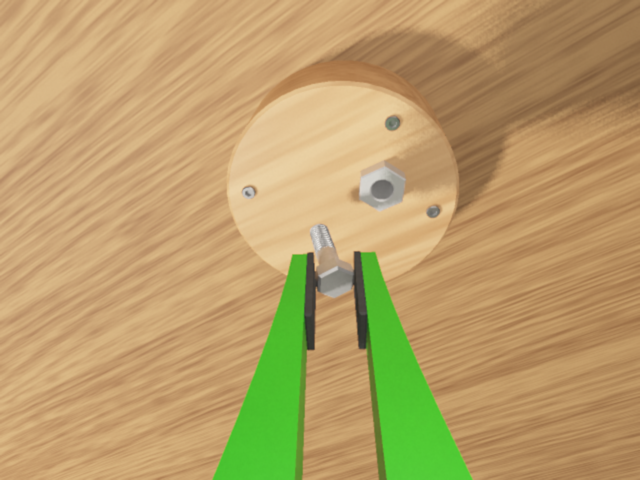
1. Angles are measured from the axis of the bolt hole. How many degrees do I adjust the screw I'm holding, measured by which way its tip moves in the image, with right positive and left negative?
14°
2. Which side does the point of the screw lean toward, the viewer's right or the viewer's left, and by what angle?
The viewer's left, 14°
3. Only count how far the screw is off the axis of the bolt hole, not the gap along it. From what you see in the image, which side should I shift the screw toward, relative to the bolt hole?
The right
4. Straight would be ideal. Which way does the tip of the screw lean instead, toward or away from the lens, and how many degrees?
Toward the lens, 2°
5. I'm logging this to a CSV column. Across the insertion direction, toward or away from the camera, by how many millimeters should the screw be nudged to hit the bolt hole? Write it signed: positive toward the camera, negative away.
8.9
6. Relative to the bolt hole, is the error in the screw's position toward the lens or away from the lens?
Away from the lens
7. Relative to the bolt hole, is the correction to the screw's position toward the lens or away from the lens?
Toward the lens
